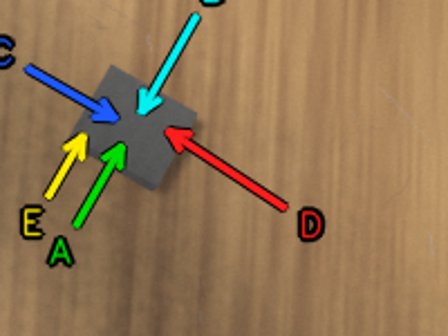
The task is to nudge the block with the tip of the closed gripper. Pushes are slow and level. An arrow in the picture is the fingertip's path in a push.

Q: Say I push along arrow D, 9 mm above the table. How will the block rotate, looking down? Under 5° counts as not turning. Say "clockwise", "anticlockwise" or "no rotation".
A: anticlockwise
